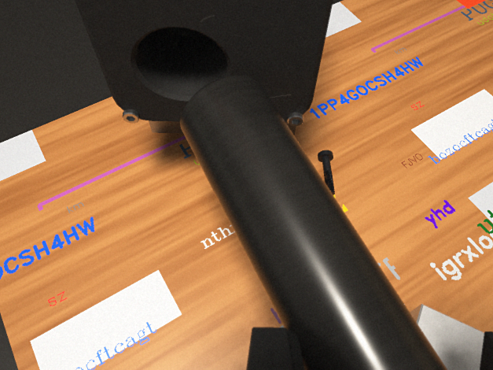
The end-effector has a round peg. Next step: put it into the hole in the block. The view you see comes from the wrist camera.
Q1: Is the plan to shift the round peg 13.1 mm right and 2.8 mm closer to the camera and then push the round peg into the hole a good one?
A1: Not yet. That move goes the wrong way. Tilt the round peg's tail end 28 degrees left, pivoting on its tip. Move the round peg 13.1 mm left and 2.8 mm closer to the camera. Then push it straight in.
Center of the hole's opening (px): (181, 67)
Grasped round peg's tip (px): (219, 105)
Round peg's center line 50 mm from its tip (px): (298, 238)
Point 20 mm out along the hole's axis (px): (175, 116)
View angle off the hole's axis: 45 degrees
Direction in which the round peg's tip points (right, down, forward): [-0.45, -0.80, 0.40]
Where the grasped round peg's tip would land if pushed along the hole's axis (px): (221, 78)
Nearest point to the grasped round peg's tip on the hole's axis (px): (178, 94)
